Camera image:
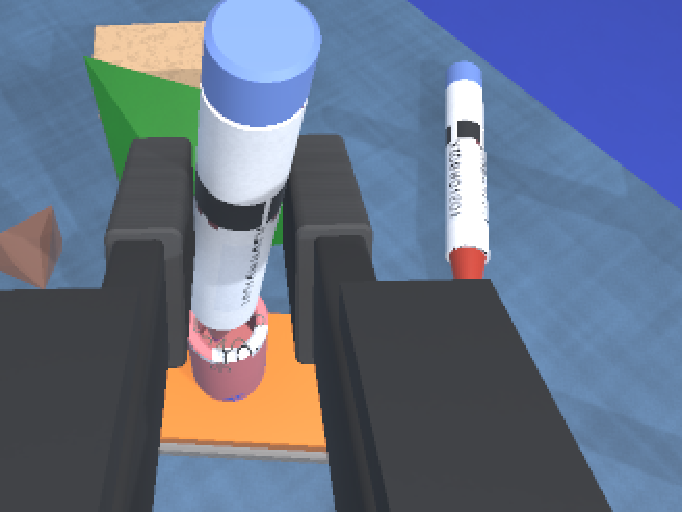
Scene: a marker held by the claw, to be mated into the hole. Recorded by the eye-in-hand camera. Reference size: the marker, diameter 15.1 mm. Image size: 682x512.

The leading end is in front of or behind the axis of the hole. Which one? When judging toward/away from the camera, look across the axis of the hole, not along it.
In front

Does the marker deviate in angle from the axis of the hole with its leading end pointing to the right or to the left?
Left
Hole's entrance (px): [226, 319]
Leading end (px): [216, 339]
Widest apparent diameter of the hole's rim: 59 px
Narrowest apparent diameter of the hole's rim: 57 px
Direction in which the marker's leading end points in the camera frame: [-0.09, 0.57, 0.81]
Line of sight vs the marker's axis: 18 deg
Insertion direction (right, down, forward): [-0.01, 0.58, 0.82]
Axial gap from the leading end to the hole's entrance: 17.7 mm
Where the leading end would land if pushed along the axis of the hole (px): [218, 361]
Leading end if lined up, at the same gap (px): [224, 295]
